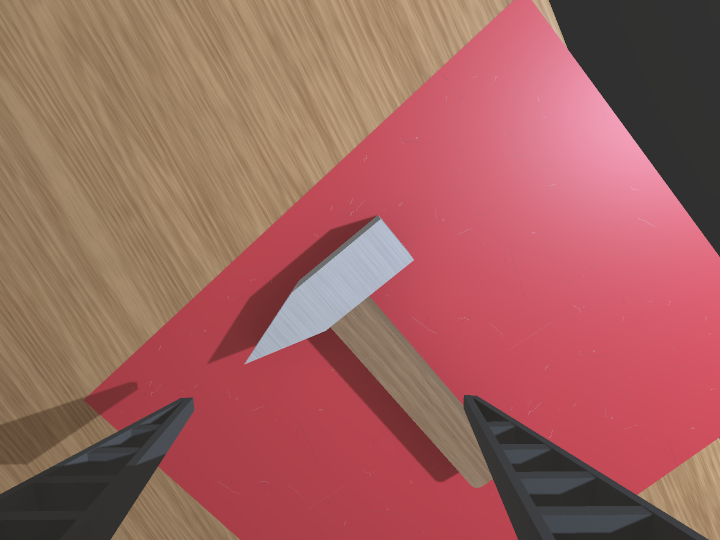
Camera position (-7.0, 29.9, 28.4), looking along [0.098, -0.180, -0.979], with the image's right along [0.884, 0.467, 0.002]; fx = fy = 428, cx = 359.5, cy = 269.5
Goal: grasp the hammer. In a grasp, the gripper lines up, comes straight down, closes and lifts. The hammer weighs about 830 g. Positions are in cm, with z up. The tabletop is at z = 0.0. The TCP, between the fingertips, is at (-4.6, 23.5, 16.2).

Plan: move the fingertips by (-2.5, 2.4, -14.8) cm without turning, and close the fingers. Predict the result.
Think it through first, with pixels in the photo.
Open fingertips: (261, 237) and (393, 236)
Their height above the table: 1.4 cm
Way in: a finger hits the hammer at (399, 243).
Answer: A finger hits the hammer on the way in.
